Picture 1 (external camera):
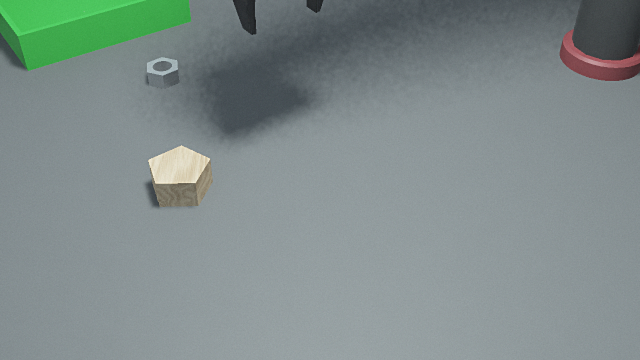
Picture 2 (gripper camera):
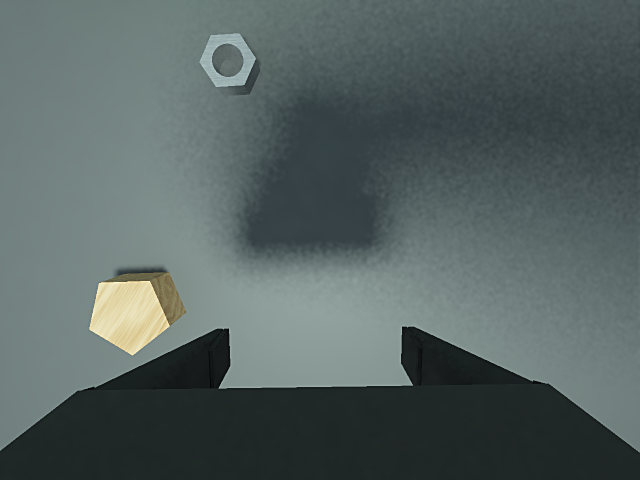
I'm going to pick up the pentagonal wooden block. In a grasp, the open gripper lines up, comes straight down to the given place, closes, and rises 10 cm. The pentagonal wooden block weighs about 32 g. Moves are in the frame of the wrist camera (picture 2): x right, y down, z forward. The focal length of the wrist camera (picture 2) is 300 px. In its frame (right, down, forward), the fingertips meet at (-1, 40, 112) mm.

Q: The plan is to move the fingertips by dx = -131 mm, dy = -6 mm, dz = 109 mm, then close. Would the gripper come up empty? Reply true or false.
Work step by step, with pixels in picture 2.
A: Open fingertips: (96, 285) and (184, 284)
Their height above the table: 8 mm
Way in: clear.
The fingers overlap it by 19 mm from their tips.
Width at the pads: 42 mm
Once gripped, the pads press on it about 20° from head-on.
Weight: about 32 g
Center of mass: (139, 308), 18 mm horizontally from the middle of where it's gripped
The pads can hold that.
Answer: false
